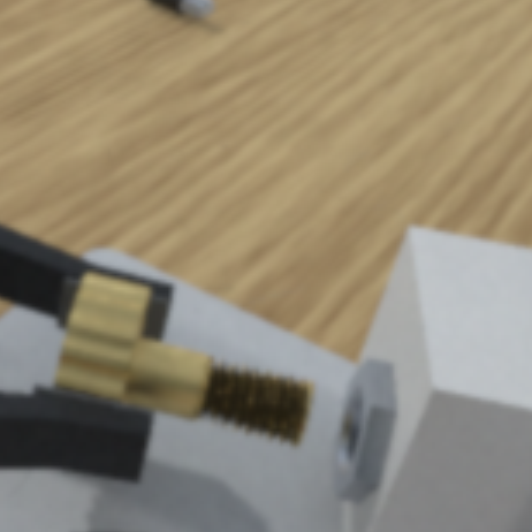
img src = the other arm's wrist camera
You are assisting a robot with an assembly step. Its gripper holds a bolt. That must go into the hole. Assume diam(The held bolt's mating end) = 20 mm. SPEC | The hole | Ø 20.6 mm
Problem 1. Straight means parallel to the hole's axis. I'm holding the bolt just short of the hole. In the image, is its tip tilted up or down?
Down
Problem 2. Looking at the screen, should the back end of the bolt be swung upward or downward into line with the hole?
downward
